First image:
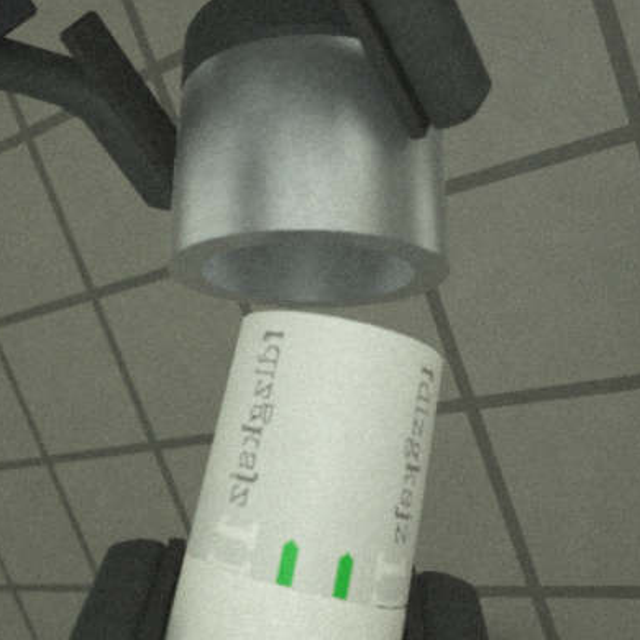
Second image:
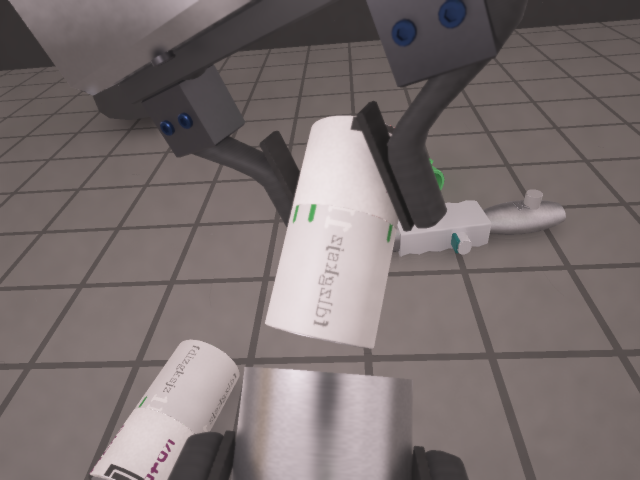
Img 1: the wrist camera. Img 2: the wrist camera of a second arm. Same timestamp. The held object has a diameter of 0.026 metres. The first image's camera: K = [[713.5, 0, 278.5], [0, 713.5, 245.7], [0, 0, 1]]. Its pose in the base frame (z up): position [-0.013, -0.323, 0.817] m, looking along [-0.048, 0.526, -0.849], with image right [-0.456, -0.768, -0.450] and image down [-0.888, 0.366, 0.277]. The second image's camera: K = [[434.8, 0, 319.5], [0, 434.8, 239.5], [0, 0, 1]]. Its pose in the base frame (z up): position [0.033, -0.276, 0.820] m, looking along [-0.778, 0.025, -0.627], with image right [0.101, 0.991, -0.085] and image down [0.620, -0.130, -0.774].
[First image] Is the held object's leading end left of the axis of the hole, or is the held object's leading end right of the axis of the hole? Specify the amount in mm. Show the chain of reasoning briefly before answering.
Tip at (341, 340), hole at (307, 275)
Gap along the axis ≈ 8.1 mm
Pushed straight in, it lands at (341, 279)
Its miss has a component of 34.2 px right
Scale that way ≈ 7.61 px/mm
Offset = 34.2 / 7.61 = 4.5 mm
Answer: Right, 4.5 mm
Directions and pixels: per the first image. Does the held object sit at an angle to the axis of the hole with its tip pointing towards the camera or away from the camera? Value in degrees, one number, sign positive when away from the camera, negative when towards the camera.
+1
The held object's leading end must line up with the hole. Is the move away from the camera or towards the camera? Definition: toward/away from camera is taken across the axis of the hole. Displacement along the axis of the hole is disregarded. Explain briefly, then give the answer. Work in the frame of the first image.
The first image: tip at (341, 340), hole at (307, 275)
The second image: tip at (318, 336), hole at (328, 373)
Let g be the gap along the axis, d the offset away from the first image's camera, and s the offset to the right in the first image
s ≈ 4.5 mm
In the first image it looks 8.2 mm out along the axis: 0.96 g + 0.27 d - 0.01 s = 8.2
In the second image it looks -2.7 mm across the axis (right is positive): 0.58 d - 0.82 s = -2.7
Solving: g = 8.1 mm, d = 1.7 mm
Answer: Towards
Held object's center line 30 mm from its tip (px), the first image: (291, 590)
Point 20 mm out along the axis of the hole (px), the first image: (305, 433)
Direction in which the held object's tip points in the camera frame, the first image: [0.22, -0.92, 0.31]
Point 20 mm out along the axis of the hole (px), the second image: (333, 284)
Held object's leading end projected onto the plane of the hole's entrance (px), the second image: (316, 372)
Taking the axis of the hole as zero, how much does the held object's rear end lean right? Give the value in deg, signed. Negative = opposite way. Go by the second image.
+8
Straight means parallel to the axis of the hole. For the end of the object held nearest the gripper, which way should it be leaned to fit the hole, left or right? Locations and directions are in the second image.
left
